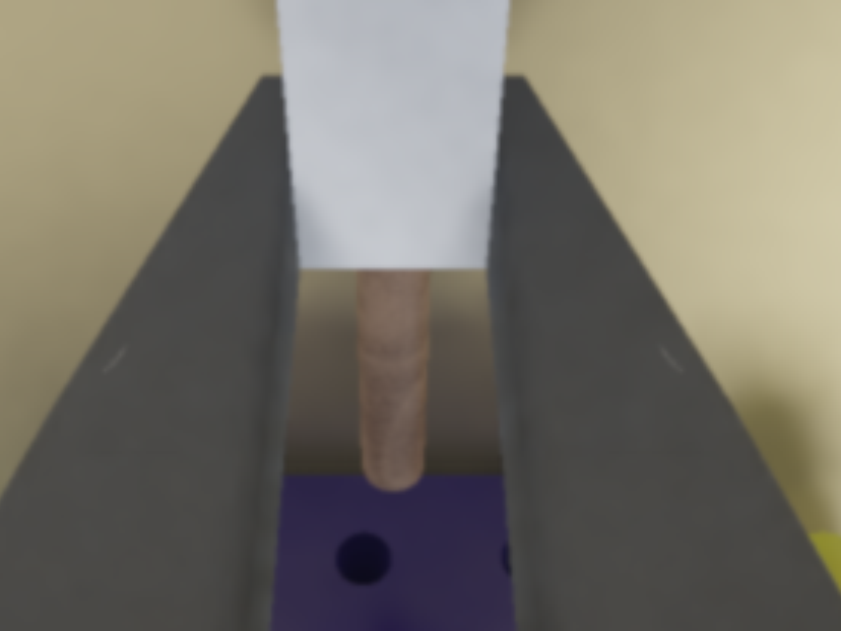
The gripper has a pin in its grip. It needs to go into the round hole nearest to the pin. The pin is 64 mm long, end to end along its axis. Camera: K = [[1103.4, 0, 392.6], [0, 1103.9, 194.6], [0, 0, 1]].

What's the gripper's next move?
Move the pin 3.3 mm left. Then guide it straight in.

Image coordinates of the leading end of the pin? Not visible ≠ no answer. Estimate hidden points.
[393, 463]

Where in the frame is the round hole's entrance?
[363, 558]

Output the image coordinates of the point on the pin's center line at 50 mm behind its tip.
[393, 58]

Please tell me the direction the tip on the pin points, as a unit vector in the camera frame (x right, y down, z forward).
[0.00, 0.72, 0.69]

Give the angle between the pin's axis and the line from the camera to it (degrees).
32°

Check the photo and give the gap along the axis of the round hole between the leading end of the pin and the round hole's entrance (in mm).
19.2 mm

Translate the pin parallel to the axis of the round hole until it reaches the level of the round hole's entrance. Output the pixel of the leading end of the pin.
[393, 558]

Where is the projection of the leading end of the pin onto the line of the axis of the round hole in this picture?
[360, 463]

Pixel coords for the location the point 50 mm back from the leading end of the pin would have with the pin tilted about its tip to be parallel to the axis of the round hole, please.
[393, 58]

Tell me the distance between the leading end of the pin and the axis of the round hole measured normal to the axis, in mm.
3.3 mm
